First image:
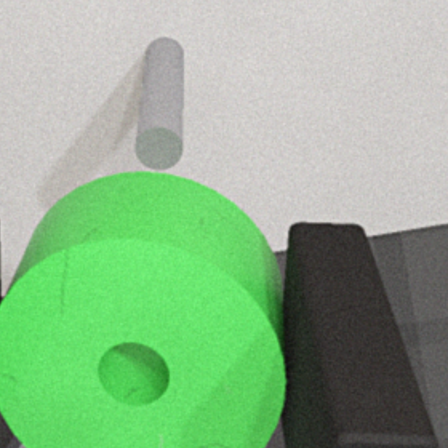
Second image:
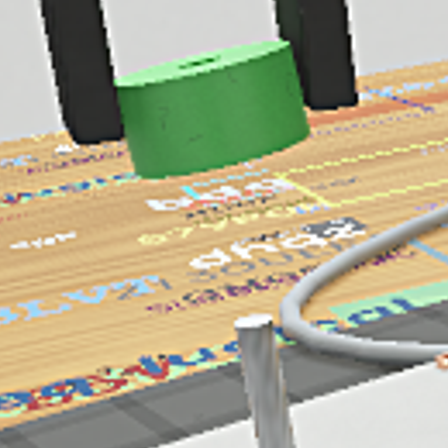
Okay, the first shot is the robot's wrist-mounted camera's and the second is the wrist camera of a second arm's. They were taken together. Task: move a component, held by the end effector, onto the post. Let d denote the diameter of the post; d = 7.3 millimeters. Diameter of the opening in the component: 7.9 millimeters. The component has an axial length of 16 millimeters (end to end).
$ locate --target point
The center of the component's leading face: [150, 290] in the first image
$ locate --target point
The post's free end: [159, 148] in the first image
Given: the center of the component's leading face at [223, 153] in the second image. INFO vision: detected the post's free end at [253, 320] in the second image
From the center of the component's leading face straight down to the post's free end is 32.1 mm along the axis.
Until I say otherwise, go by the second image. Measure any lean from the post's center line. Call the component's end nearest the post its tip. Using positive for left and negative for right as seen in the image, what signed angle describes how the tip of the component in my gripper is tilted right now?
-4.7°
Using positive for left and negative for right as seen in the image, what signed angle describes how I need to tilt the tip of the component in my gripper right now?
4.7°
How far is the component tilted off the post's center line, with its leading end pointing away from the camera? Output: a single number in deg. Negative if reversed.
-1.7
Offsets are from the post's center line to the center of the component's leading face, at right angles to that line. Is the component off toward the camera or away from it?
toward
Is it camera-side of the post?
Yes.
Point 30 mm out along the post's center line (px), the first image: [152, 261]
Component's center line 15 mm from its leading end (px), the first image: [135, 367]
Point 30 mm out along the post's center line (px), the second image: [223, 162]
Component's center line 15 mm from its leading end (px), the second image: [201, 69]
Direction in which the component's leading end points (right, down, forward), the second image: [0.20, 0.89, 0.40]
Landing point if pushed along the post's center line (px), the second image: [255, 324]
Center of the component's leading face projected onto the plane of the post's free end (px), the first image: [158, 165]
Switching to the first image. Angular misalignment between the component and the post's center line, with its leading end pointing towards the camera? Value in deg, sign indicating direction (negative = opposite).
-2.2
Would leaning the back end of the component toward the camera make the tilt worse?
Yes
